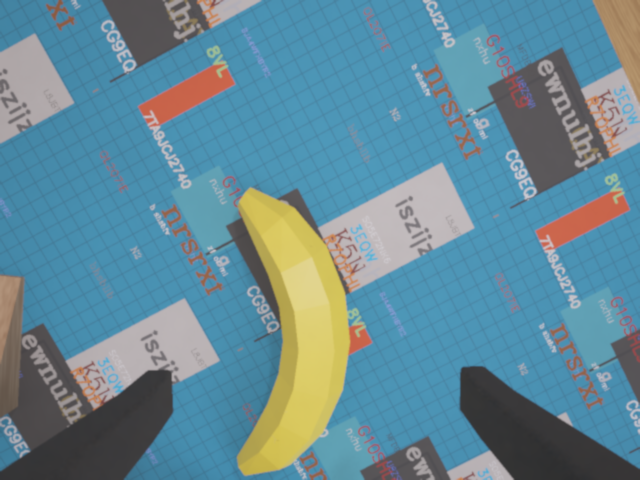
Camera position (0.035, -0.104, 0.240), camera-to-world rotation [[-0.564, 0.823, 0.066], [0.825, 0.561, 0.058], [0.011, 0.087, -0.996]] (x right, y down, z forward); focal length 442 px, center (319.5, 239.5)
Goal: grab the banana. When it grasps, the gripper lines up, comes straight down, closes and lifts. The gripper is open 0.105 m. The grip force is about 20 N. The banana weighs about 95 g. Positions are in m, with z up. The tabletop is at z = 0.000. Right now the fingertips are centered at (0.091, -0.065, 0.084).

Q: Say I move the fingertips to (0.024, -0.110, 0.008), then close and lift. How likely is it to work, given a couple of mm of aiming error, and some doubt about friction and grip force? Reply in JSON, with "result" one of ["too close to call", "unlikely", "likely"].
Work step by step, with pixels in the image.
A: Open fingertips: (216, 179) and (417, 178)
Their height above the table: 0.008 m
Way in: clear.
The fingers overlap it by 0.004 m from their tips.
They only catch its edge, so the first finger pushes it aside.
Answer: {"result": "unlikely"}
